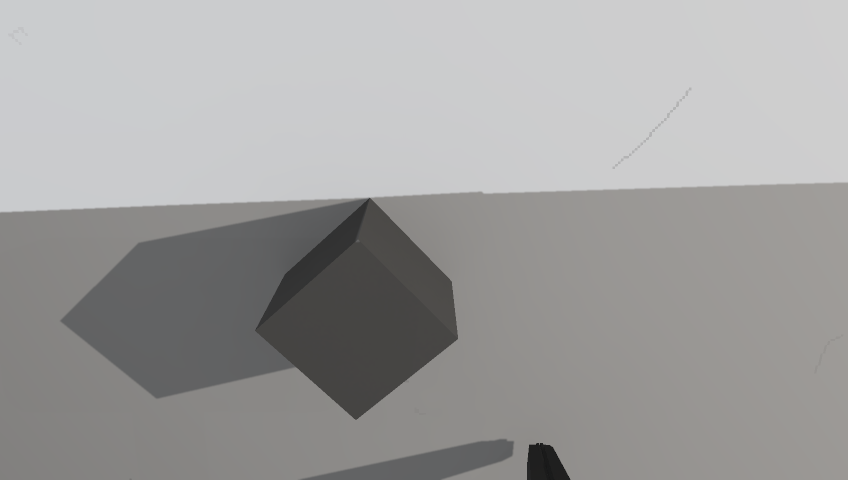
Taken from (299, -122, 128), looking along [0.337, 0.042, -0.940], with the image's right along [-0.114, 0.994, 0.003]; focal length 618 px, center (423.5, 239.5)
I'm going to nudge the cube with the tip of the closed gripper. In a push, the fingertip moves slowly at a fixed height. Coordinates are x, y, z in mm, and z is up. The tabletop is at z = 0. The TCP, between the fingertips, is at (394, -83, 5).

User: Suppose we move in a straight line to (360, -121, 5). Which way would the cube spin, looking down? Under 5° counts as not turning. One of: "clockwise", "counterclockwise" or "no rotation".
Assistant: no rotation
